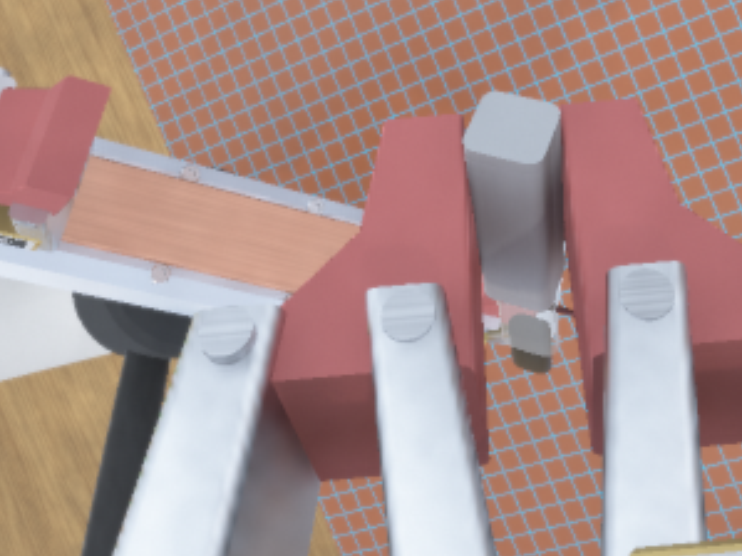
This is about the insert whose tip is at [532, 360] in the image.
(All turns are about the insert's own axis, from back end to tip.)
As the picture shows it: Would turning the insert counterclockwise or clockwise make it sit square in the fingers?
Counterclockwise
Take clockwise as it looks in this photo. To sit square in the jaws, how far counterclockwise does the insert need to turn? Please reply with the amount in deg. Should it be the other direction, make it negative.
22.7
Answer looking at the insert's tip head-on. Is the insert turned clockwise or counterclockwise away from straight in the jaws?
Counterclockwise
